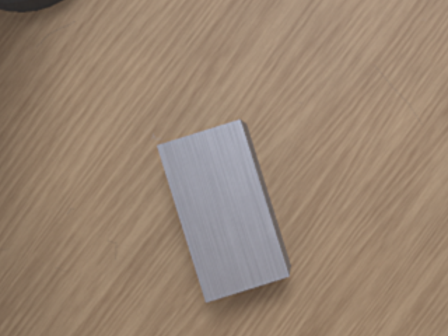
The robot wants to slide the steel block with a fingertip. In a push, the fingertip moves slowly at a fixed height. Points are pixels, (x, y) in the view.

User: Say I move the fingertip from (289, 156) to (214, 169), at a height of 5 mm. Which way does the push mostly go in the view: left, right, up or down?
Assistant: left

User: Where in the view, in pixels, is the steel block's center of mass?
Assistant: (227, 208)

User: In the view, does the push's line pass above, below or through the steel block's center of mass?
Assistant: Above it

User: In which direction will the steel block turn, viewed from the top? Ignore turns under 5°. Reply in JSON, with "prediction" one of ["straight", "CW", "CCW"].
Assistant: {"prediction": "CCW"}
